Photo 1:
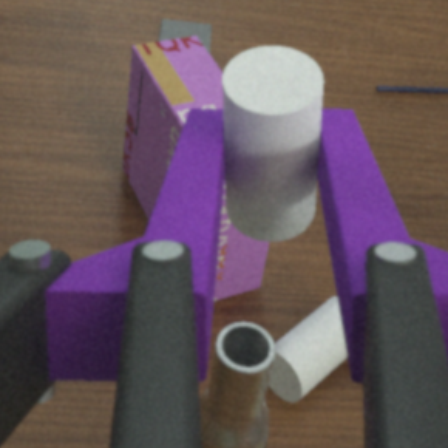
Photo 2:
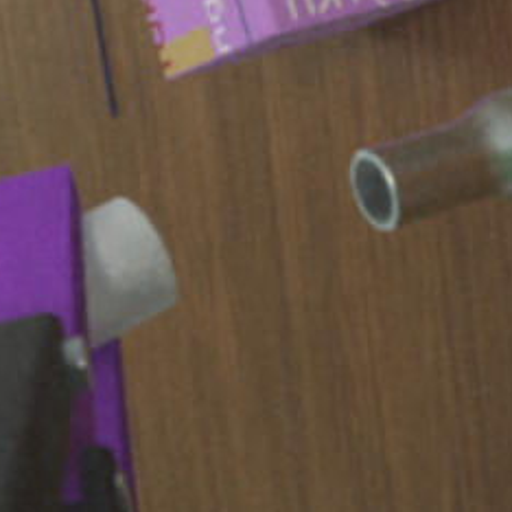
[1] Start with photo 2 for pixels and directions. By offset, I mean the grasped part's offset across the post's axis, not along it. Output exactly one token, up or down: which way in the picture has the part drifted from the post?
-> up
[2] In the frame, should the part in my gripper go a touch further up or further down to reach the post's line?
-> down
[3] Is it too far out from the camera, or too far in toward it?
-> Too far out from the camera, 2.9 mm.
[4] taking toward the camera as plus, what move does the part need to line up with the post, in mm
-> +2.9 mm
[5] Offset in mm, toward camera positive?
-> -2.9 mm
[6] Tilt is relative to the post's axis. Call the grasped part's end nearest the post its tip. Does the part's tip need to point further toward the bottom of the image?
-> Yes
